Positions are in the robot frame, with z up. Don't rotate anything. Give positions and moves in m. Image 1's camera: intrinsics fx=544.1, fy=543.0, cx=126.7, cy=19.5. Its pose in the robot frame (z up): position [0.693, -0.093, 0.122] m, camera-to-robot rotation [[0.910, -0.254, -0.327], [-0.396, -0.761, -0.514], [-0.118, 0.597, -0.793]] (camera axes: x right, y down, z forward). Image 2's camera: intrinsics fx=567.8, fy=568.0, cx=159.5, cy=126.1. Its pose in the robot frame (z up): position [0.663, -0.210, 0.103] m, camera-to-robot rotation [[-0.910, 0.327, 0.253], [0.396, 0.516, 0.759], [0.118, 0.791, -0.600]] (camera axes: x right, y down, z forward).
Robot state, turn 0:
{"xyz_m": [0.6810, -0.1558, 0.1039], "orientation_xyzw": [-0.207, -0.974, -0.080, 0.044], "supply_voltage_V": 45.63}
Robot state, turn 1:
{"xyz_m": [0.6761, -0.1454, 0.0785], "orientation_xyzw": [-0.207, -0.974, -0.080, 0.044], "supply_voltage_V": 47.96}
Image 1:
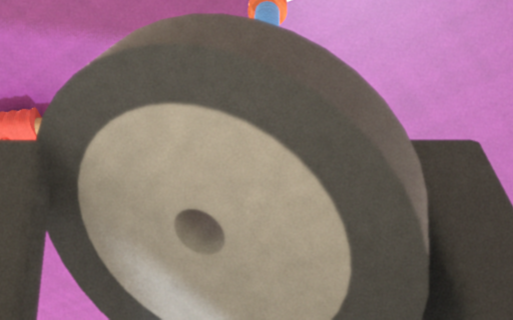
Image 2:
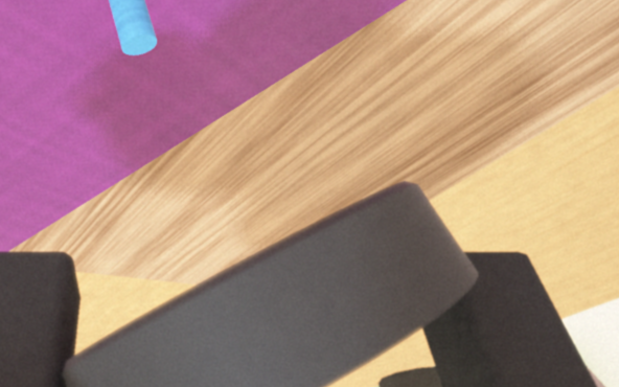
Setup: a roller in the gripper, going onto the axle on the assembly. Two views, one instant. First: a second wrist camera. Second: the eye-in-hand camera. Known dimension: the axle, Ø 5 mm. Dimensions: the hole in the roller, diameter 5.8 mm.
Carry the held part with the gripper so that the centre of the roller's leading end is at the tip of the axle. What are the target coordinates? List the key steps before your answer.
Now at [0.6761, -0.1454, 0.0785]
Move by [0.0048, -0.0091, -0.0315]
x: 0.6761 + 0.0048 = 0.6809
y: -0.1454 - 0.0091 = -0.1545
z: 0.0785 - 0.0315 = 0.0470
So: [0.6809, -0.1545, 0.0470]

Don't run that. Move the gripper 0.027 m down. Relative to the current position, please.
[0.0000, 0.0000, -0.0270]

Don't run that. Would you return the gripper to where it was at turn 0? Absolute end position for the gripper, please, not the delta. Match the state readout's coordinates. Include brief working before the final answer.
Now at [0.6761, -0.1454, 0.0785]
Move by [0.0049, -0.0104, 0.0254]
x: 0.6761 + 0.0049 = 0.6810
y: -0.1454 - 0.0104 = -0.1558
z: 0.0785 + 0.0254 = 0.1039
So: [0.6810, -0.1558, 0.1039]

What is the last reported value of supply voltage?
47.96 V
